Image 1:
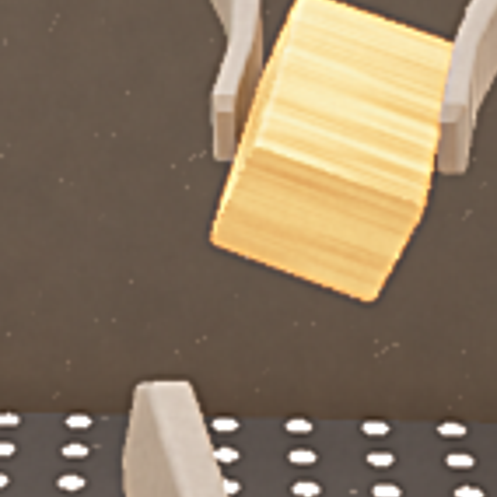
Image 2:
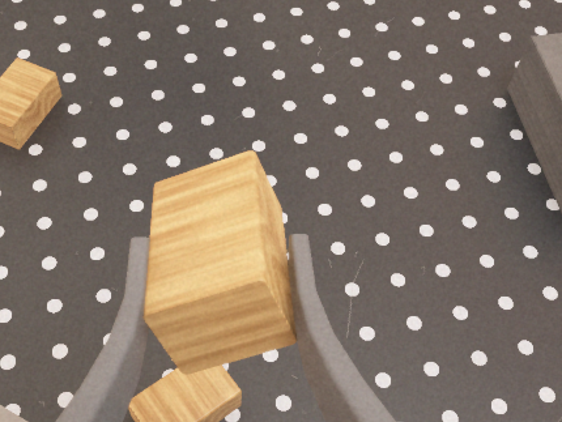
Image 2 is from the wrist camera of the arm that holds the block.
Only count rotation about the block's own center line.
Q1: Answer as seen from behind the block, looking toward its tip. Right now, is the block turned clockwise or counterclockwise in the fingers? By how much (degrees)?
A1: Counterclockwise, 22 degrees
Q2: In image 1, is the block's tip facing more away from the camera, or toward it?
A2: Toward
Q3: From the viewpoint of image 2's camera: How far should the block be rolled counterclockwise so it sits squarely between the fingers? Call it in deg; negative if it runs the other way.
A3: -22
